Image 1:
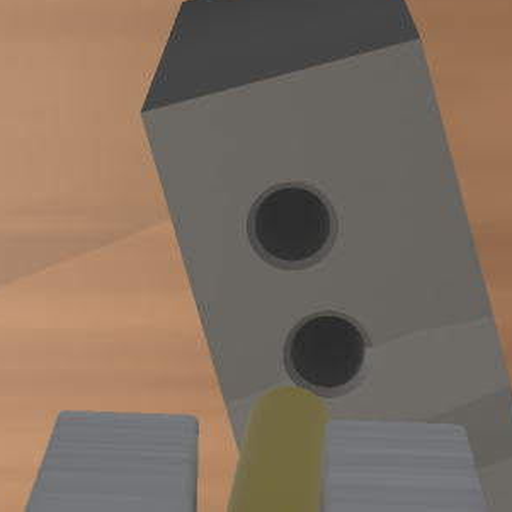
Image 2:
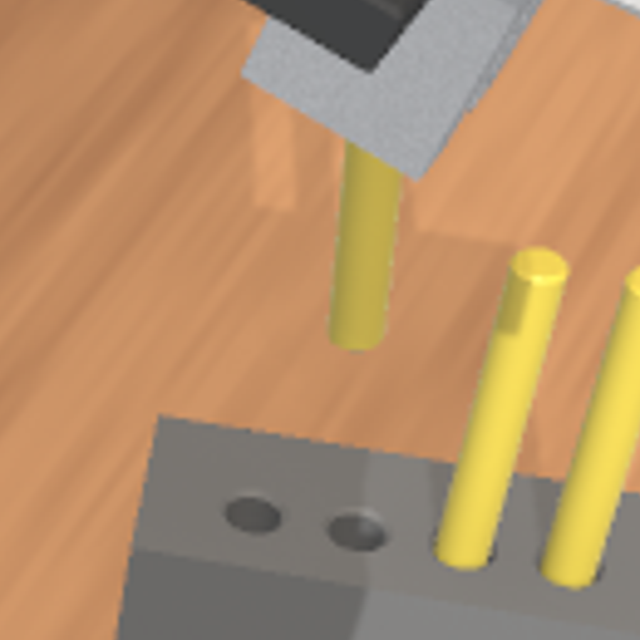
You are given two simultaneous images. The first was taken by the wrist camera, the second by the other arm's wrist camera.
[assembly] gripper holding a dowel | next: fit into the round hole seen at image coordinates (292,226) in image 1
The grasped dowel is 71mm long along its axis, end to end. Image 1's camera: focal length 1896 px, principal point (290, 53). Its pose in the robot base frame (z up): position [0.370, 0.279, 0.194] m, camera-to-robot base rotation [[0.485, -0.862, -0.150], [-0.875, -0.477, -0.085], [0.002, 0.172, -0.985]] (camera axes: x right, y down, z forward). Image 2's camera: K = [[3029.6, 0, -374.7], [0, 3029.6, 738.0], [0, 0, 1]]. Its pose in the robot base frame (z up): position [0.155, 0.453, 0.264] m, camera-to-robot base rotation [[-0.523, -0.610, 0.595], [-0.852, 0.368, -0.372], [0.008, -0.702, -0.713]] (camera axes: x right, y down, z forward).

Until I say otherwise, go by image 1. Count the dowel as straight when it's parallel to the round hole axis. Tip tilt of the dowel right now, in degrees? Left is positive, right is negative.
-2°
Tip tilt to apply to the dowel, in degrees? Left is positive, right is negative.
+2°
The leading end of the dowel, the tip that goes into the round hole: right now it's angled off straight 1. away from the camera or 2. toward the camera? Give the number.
1
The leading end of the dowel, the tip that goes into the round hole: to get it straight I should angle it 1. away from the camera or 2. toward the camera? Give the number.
2
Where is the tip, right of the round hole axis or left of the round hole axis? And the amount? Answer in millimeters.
Left, 0.3 mm
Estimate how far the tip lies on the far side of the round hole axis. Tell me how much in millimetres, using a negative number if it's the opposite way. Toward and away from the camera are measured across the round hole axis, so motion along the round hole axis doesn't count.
+6.8
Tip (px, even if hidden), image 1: (289, 425)
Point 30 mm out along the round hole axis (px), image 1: (293, 343)
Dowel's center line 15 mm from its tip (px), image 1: (279, 494)
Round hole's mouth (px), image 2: (253, 511)
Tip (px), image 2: (355, 336)
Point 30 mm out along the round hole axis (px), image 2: (298, 294)
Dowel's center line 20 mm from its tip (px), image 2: (372, 176)
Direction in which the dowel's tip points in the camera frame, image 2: [0.09, 0.70, 0.71]
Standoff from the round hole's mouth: 27.3 mm
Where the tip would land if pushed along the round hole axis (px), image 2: (311, 533)
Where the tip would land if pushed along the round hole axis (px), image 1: (289, 305)
